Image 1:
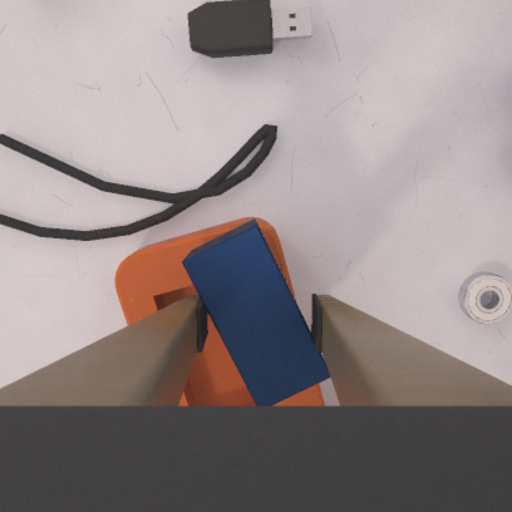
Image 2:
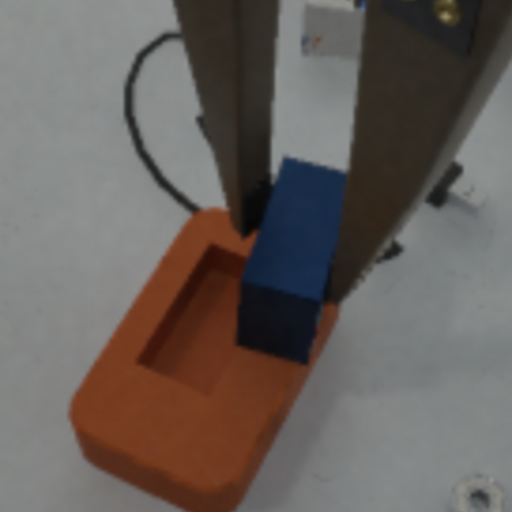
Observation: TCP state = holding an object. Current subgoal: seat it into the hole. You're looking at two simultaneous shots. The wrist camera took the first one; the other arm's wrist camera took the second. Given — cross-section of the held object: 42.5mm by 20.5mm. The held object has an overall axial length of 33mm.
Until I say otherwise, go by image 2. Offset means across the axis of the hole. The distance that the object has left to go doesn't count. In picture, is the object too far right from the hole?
Yes

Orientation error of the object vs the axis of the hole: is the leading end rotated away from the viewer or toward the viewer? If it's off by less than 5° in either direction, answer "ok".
ok

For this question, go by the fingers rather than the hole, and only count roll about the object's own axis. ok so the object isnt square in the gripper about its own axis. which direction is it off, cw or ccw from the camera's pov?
ccw

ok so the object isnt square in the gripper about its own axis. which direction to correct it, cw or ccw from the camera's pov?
cw

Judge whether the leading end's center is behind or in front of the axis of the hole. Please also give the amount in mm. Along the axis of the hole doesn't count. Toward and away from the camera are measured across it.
Behind, 5.3 mm

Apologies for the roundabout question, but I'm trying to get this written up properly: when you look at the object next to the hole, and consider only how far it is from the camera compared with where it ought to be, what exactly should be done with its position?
Move it closer to the camera

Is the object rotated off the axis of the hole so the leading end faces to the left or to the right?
Left

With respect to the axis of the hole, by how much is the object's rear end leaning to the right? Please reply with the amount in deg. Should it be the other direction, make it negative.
2

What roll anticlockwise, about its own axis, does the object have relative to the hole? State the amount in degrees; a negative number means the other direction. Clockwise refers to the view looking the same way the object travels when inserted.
11

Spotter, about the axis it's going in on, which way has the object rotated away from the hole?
Counterclockwise
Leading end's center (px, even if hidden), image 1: (255, 298)
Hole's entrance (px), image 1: (211, 355)
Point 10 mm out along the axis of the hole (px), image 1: (208, 365)
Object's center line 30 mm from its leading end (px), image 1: (258, 318)
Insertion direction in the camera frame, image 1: [0.00, -0.21, 0.98]
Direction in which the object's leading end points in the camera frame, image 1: [-0.03, -0.18, 0.98]
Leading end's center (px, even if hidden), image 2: (290, 293)
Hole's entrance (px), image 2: (209, 315)
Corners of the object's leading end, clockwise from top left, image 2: (276, 228), (340, 244), (306, 364), (237, 345)
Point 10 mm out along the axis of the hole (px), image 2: (209, 297)
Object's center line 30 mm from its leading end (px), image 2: (300, 231)
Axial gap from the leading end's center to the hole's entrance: 4.8 mm
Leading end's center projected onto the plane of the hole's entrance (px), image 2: (289, 302)
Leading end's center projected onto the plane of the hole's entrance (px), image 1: (256, 295)
